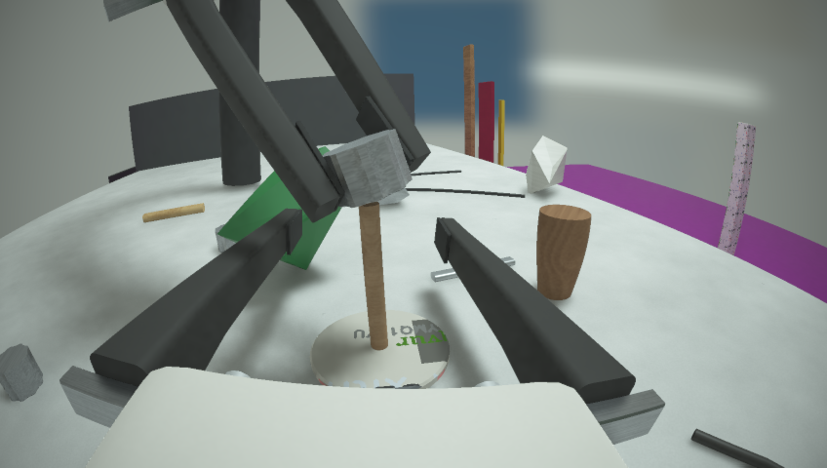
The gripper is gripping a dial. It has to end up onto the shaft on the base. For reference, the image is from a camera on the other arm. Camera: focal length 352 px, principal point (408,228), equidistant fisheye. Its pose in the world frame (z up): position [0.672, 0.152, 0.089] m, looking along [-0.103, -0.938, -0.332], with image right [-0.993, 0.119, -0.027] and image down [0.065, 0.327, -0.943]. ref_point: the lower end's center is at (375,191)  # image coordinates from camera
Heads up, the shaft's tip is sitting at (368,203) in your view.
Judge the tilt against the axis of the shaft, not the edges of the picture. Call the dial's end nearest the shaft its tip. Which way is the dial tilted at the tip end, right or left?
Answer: Right
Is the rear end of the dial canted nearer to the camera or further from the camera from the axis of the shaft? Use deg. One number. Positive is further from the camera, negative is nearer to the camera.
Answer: 0
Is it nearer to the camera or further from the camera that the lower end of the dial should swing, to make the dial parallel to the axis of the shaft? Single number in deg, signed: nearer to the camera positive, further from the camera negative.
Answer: 0
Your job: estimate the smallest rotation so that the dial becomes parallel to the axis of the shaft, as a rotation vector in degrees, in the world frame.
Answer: [0, -17, 0]
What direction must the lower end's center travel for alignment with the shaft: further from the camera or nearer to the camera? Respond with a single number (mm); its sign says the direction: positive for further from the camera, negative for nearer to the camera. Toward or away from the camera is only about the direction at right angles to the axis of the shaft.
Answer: 4.1
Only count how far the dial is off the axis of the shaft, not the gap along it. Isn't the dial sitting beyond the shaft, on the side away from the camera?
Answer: No
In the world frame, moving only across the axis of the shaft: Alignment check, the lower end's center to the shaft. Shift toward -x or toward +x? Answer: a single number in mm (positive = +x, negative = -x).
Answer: 2.2
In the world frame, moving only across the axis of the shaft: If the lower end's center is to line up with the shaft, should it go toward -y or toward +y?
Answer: -y
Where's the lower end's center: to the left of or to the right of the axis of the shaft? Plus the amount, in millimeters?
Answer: right, 2.2 mm
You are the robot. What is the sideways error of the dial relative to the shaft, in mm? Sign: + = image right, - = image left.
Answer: +2.2 mm
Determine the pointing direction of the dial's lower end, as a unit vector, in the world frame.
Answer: [-0.29, 0.00, -0.96]
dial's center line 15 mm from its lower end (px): (358,145)
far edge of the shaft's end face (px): (368,201)
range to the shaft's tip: 11.2 cm
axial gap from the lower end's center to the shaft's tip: 4.7 mm
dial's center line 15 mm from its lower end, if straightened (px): (372,142)
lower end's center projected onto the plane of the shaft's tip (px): (376,206)
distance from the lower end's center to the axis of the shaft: 4.7 mm
